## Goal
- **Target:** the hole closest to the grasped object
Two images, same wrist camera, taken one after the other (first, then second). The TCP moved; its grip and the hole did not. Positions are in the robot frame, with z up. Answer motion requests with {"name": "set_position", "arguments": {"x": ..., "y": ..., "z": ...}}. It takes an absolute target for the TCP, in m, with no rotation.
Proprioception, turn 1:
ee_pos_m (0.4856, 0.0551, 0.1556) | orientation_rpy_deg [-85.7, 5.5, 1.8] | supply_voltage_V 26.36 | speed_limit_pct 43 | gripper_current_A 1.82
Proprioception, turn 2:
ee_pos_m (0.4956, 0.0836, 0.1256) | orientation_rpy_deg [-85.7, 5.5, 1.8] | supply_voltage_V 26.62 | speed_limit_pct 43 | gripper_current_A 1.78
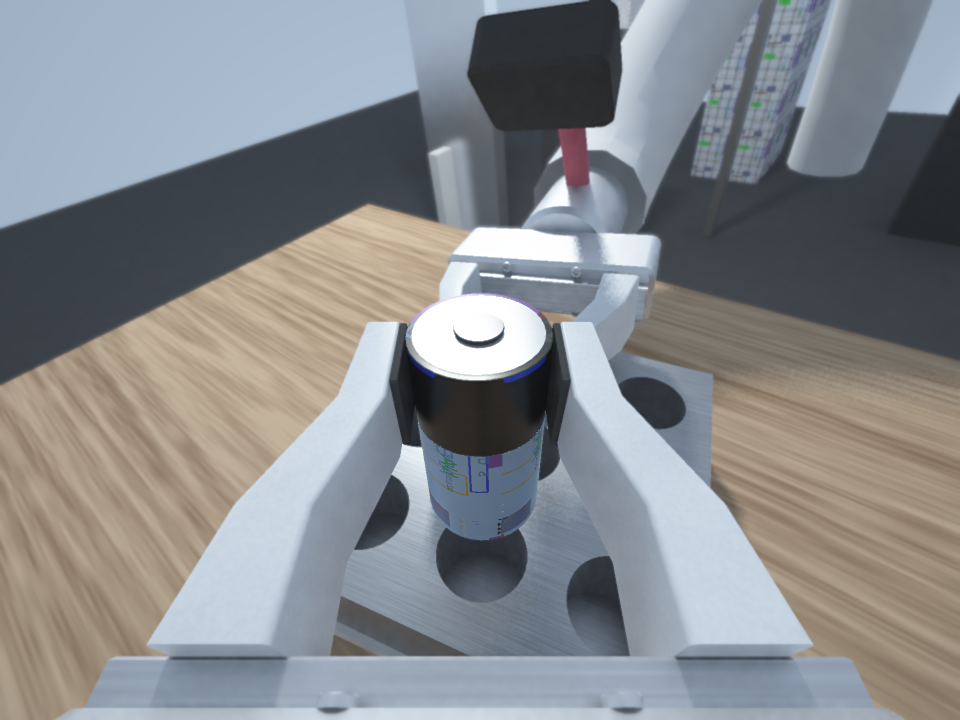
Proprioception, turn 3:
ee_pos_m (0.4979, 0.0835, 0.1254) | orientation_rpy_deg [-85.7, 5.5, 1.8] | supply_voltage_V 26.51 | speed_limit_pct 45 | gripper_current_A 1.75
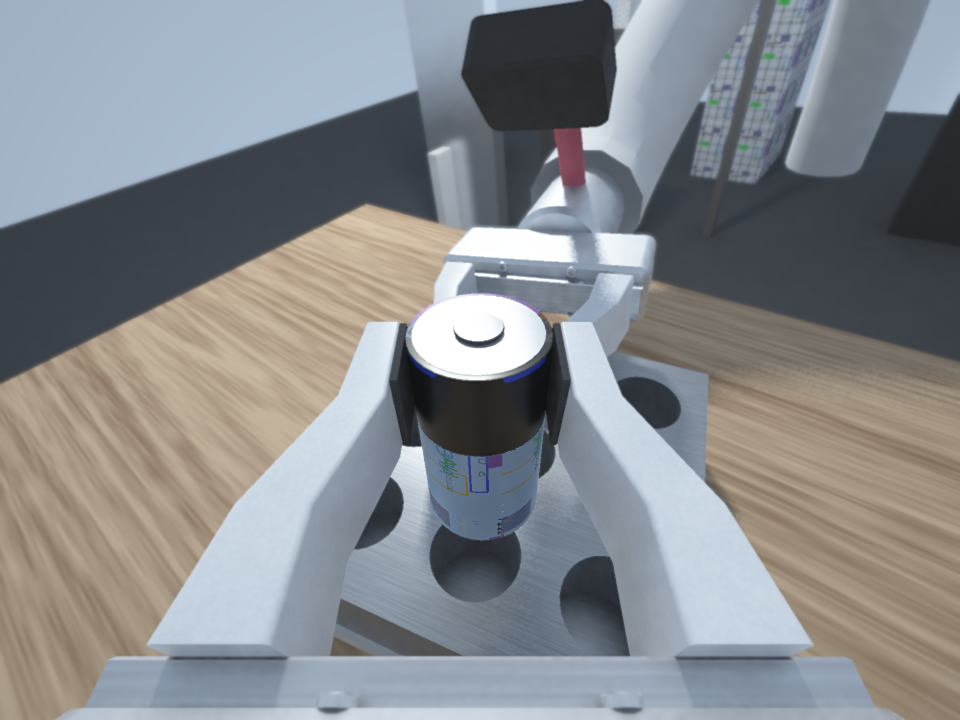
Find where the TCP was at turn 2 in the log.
(0.4956, 0.0836, 0.1256)
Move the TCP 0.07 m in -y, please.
{"name": "set_position", "arguments": {"x": 0.4979, "y": 0.0135, "z": 0.1254}}
